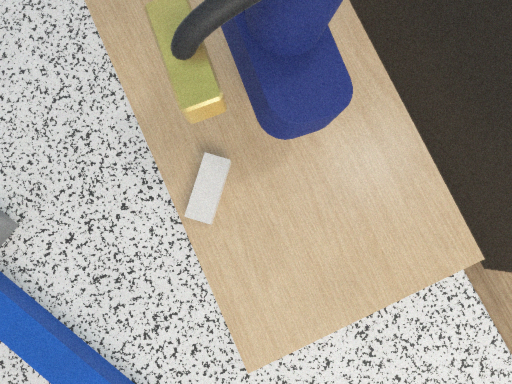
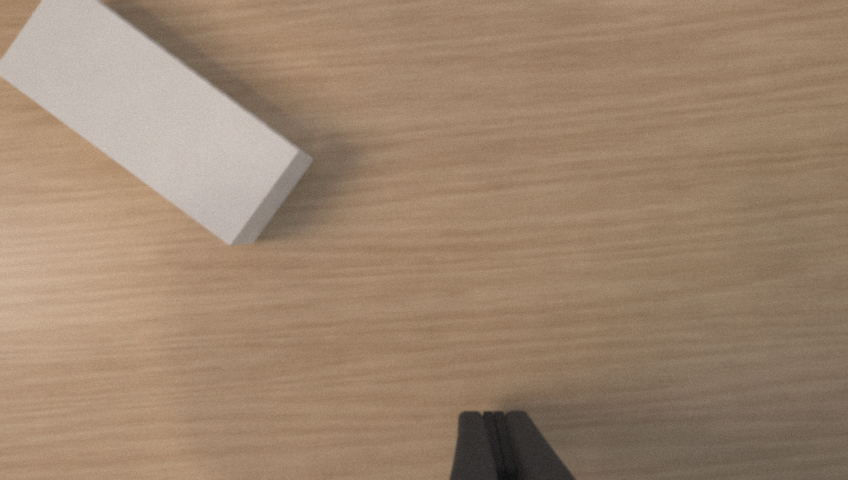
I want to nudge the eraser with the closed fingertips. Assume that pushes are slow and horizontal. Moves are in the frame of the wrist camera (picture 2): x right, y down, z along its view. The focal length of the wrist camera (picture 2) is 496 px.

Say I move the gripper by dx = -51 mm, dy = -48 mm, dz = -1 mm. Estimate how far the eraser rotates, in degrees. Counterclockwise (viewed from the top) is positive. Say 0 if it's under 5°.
0
